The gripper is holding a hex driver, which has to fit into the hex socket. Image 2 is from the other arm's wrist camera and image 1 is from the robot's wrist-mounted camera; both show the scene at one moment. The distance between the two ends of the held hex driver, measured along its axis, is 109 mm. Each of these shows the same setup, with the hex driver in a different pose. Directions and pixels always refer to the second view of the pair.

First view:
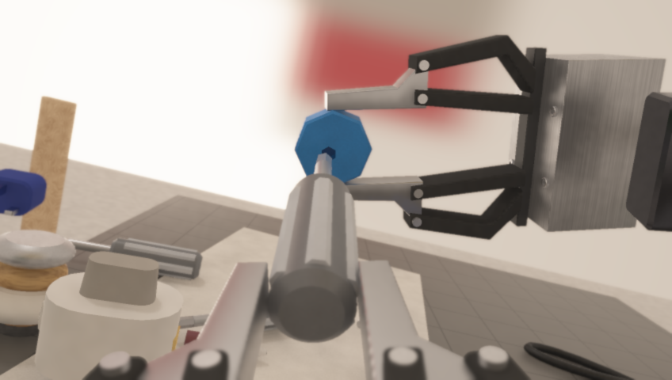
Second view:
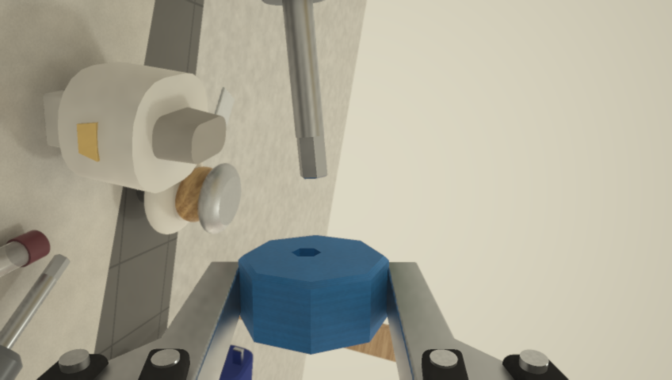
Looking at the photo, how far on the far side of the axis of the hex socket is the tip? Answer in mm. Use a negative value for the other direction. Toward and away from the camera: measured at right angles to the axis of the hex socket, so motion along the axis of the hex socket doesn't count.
2

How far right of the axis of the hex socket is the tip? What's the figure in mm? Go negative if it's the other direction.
2

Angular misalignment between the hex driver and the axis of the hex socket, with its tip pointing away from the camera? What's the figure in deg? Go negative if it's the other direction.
-1.4

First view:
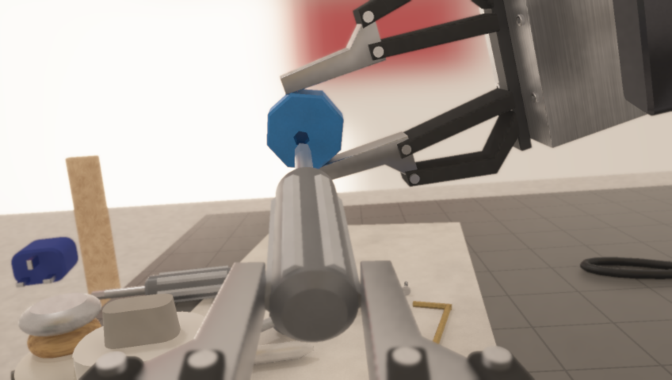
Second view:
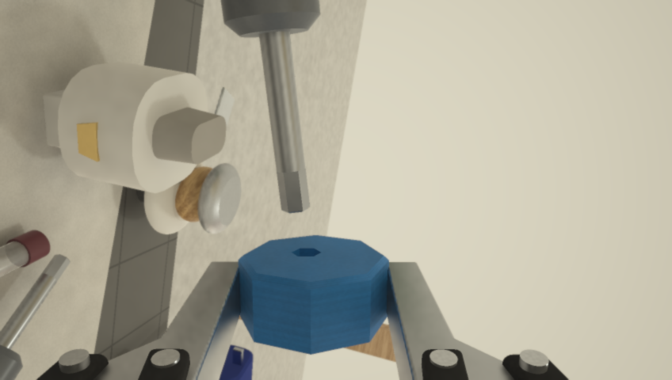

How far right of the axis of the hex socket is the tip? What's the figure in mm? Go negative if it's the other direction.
-2

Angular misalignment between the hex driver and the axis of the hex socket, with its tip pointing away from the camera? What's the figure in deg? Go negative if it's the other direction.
0.6
